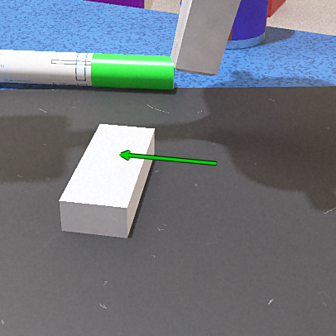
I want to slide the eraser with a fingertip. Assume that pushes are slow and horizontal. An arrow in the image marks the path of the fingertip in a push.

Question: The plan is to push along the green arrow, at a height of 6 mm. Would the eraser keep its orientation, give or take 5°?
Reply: No.
